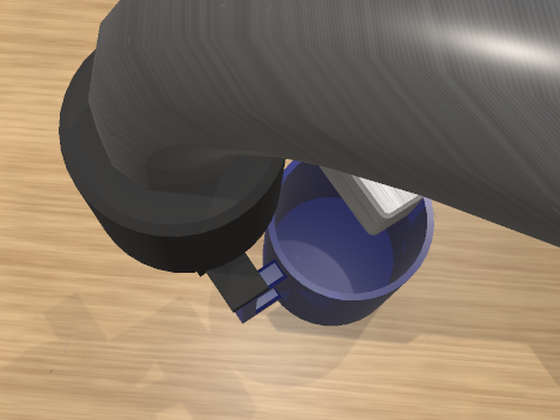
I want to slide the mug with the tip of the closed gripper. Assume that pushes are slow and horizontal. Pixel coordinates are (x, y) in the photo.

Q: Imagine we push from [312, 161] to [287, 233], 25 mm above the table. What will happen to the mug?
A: It slides, and turns counterclockwise by about 30° (seen from above).
